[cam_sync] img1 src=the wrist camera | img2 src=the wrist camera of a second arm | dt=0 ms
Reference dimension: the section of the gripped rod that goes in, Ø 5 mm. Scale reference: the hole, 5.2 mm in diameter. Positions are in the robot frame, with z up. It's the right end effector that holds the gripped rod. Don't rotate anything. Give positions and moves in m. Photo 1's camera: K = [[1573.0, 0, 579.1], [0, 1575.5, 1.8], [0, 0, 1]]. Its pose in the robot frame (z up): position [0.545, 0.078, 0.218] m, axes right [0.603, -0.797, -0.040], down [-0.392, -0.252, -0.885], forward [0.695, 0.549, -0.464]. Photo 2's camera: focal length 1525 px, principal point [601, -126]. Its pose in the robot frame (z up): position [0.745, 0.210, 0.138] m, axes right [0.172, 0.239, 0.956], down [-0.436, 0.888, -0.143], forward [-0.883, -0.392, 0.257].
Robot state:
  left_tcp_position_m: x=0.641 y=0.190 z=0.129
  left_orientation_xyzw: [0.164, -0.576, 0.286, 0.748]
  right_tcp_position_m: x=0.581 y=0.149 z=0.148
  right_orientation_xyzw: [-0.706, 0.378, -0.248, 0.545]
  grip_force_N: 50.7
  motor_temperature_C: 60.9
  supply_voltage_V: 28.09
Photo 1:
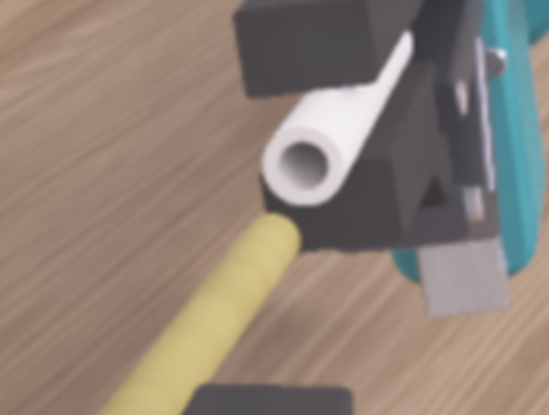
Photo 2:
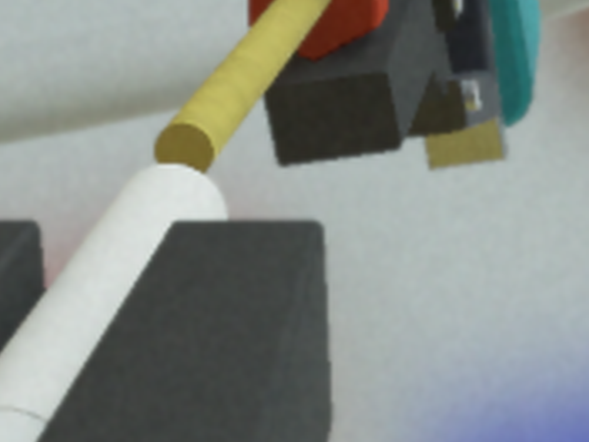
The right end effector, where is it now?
x=0.581 y=0.149 z=0.148
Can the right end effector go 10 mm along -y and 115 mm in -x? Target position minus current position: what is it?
x=-0.115 y=-0.010 z=0.000
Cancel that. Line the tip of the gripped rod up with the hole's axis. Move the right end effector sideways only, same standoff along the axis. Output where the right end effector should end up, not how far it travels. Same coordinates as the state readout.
x=0.582 y=0.149 z=0.151
